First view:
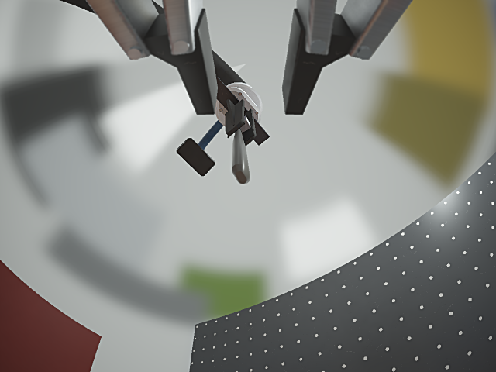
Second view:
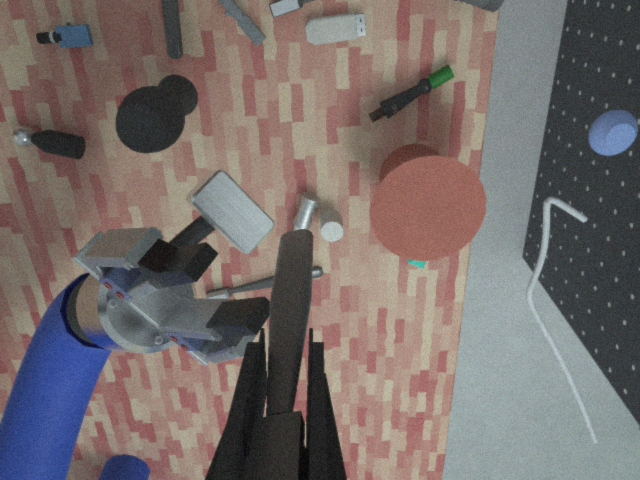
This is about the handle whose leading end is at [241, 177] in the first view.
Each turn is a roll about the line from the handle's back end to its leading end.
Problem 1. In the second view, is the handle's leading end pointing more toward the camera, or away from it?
away
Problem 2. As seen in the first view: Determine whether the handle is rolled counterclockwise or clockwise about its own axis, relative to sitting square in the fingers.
clockwise
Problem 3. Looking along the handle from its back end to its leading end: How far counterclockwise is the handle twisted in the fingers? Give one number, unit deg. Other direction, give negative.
13
